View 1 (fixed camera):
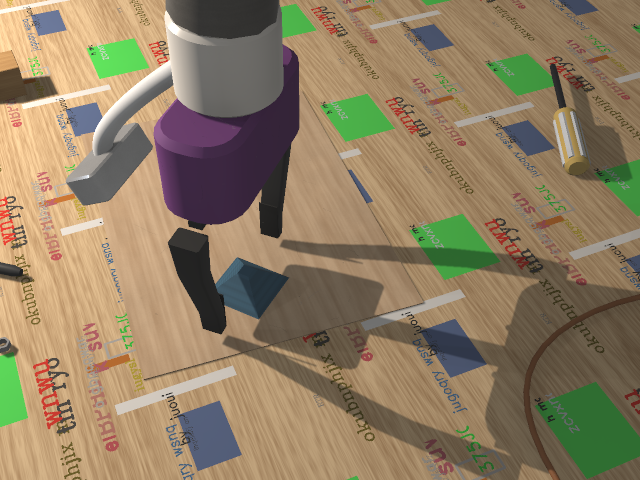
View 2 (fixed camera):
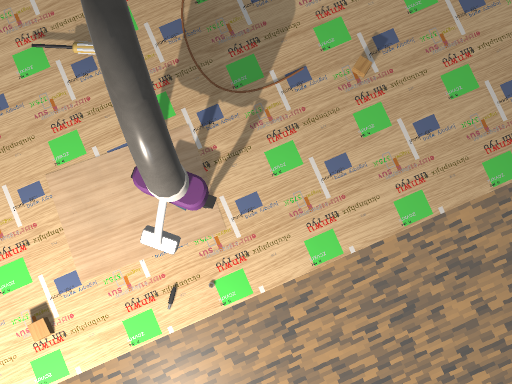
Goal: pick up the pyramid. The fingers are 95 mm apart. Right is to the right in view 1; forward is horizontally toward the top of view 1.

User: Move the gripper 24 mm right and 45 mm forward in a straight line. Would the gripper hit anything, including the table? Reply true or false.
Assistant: true
